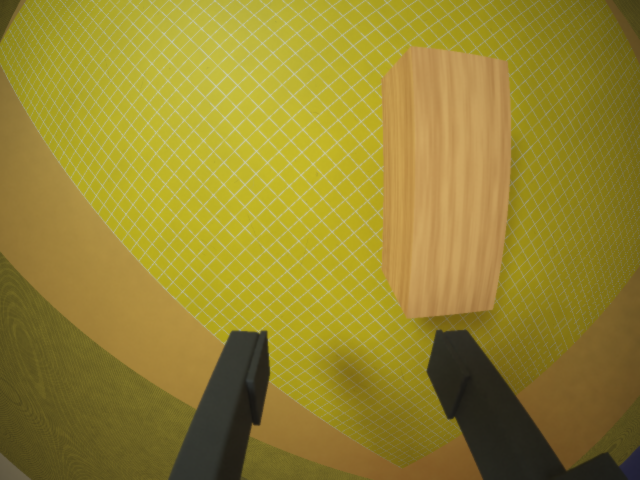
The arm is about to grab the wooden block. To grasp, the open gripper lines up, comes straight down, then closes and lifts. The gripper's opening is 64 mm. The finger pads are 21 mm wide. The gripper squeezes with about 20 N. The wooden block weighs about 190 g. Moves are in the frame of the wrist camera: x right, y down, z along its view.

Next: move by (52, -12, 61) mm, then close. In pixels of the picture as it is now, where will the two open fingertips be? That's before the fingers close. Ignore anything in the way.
(377, 294) and (475, 292)

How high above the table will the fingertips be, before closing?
21 mm

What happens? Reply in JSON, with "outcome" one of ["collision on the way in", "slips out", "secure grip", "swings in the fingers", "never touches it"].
{"outcome": "slips out"}
